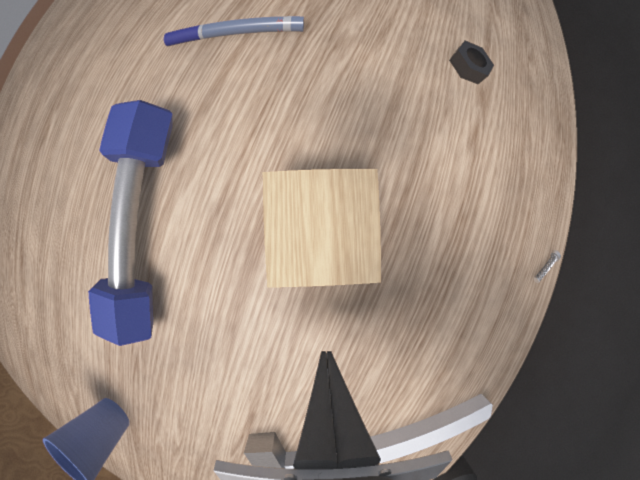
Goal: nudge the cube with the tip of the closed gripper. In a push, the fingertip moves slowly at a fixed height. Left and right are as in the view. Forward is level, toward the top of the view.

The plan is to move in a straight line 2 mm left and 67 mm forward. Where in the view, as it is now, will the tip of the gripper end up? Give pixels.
[322, 249]

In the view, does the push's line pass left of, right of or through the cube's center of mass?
Through it

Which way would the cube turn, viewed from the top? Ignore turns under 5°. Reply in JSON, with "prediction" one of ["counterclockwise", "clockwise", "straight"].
{"prediction": "straight"}

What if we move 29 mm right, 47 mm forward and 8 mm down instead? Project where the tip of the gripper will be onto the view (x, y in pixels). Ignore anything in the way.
[372, 279]
